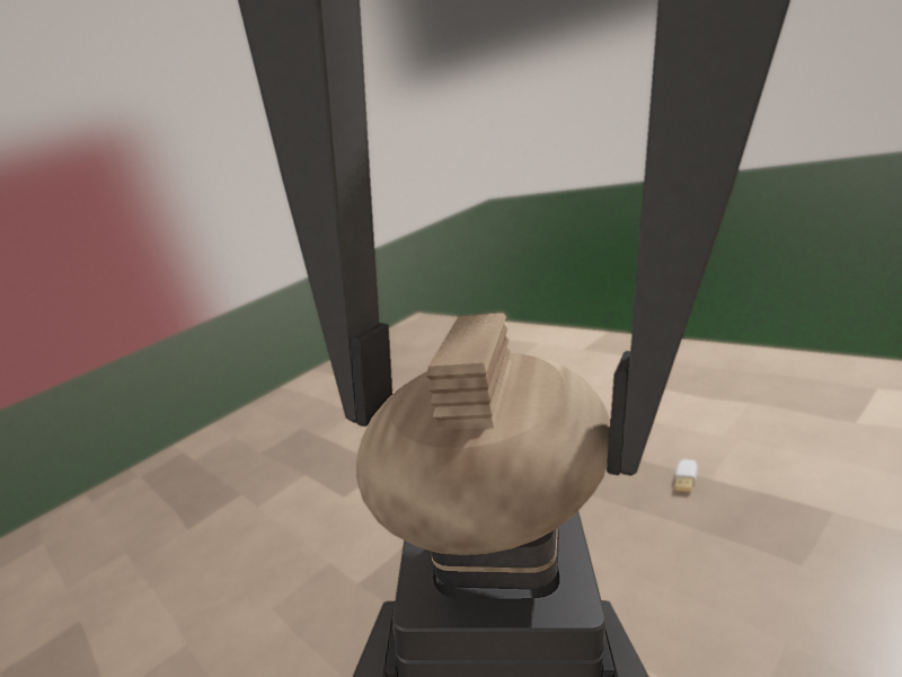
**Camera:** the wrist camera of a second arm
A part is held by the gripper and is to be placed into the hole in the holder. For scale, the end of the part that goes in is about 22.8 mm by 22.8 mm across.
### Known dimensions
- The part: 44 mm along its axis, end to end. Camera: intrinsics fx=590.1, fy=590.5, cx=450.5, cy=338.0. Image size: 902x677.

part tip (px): (500, 547)
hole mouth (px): (494, 550)
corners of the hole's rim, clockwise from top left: (438, 511), (547, 510), (563, 598), (431, 598)
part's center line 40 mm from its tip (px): (472, 358)
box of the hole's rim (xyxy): [431, 510, 563, 598]
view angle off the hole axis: 47 degrees
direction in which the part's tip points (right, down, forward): [0.15, 0.94, 0.32]
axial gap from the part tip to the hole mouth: 0.41 cm
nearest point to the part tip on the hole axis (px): (494, 534)
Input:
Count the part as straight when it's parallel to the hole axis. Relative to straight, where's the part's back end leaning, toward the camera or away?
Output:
It's leaning away from the camera.
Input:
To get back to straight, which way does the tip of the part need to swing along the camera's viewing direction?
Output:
Away from the camera
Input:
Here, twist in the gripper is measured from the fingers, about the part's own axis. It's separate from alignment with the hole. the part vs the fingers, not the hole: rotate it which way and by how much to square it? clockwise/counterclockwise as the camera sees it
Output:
clockwise, 12°
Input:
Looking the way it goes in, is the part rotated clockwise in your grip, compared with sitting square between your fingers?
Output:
No
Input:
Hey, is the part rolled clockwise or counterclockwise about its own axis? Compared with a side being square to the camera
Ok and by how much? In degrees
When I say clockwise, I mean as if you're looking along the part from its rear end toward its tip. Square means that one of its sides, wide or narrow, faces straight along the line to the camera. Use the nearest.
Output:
clockwise, 13 degrees
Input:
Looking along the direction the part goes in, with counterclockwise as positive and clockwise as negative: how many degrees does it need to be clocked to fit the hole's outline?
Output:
9°
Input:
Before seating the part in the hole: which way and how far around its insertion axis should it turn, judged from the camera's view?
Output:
counterclockwise 9°
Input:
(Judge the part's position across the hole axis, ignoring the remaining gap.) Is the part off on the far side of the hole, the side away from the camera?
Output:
No
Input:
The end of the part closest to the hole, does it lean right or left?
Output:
It leans right.
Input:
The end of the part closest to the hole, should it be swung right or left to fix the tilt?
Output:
It should be swung left.
